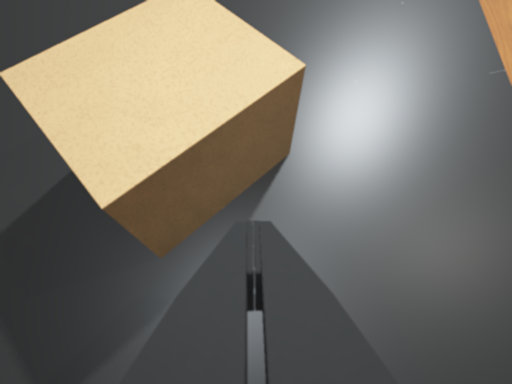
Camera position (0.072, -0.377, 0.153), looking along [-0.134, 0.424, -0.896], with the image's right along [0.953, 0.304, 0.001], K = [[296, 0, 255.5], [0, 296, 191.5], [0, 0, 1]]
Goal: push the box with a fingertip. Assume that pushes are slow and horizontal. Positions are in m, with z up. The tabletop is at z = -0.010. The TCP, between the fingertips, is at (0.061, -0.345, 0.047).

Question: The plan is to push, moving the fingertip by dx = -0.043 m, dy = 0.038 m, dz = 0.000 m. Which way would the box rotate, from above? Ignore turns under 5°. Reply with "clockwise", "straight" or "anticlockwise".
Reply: straight

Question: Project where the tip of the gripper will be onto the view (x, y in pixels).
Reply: (187, 130)

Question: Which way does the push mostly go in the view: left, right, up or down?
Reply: up

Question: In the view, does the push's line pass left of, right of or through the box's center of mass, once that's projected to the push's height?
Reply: Through it

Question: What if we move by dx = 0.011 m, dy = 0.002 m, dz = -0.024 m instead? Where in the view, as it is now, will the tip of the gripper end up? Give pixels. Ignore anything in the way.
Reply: (279, 257)

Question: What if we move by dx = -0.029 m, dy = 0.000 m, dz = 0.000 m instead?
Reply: (180, 214)

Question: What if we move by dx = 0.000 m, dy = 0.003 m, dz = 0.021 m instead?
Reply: (255, 208)

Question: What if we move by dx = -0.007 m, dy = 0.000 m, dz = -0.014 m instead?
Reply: (238, 242)
